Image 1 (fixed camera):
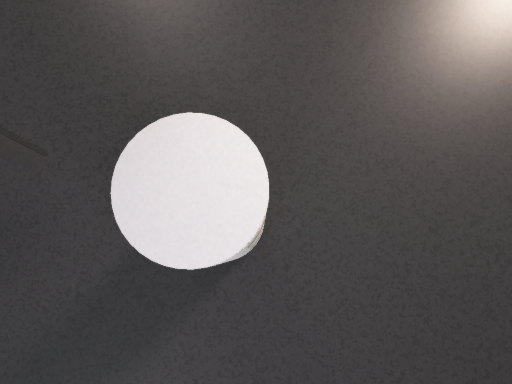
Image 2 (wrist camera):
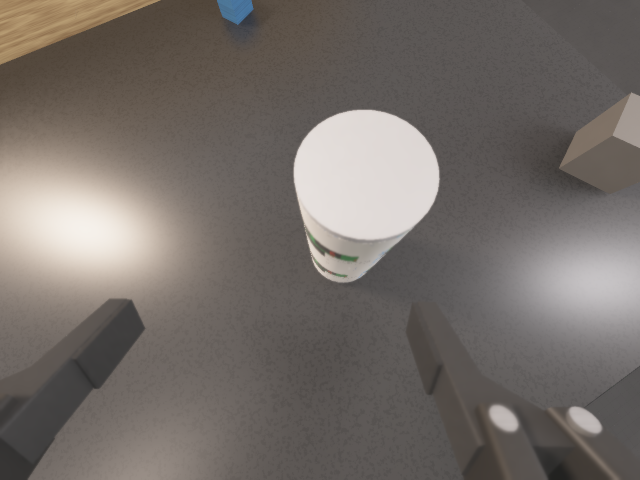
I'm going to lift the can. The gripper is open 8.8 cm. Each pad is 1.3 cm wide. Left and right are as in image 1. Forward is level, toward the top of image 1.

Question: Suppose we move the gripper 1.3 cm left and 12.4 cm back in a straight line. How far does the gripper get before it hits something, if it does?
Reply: About 6.8 cm
